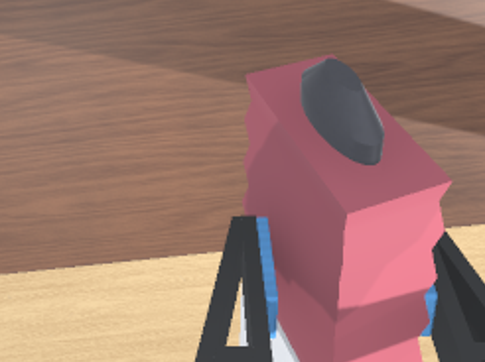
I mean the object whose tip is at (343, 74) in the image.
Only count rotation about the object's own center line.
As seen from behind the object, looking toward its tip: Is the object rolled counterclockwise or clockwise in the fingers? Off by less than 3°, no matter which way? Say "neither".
Clockwise
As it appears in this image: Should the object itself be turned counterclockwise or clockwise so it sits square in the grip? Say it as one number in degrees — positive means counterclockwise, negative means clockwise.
-20
